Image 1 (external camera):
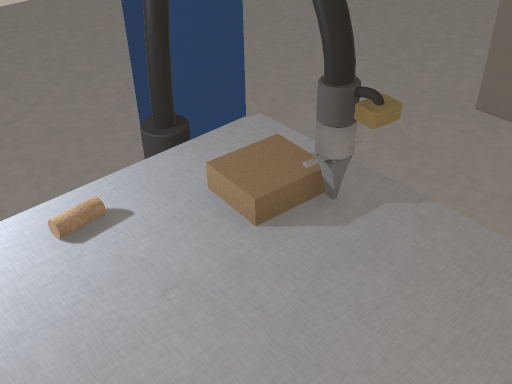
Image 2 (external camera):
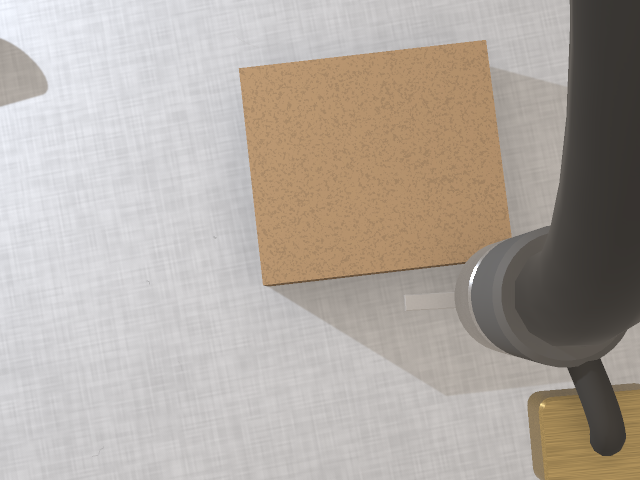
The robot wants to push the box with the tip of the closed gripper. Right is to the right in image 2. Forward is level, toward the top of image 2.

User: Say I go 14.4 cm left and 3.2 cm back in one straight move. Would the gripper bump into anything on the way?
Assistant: No
